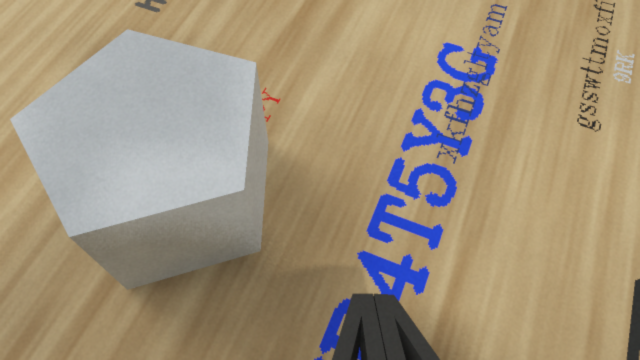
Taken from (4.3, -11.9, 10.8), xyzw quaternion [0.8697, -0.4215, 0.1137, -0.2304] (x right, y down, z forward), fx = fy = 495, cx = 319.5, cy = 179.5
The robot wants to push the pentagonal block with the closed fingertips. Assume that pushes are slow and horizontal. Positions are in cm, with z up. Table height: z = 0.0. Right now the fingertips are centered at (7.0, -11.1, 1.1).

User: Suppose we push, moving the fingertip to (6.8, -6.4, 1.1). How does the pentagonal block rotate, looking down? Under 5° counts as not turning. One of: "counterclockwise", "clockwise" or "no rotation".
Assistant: no rotation
